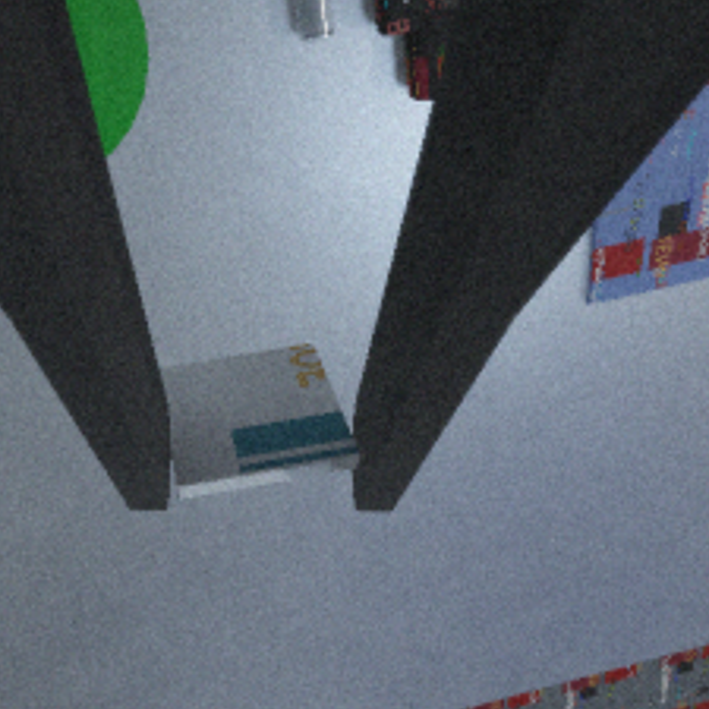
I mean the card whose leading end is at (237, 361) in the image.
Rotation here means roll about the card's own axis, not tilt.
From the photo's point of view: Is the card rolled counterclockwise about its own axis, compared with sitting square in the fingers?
Yes
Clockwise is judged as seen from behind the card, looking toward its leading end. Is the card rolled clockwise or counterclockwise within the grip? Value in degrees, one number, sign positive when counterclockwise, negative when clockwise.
6.0
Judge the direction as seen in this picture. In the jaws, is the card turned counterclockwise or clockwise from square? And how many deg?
6.0 deg counterclockwise
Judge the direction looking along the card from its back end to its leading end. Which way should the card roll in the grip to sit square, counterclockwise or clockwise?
Clockwise
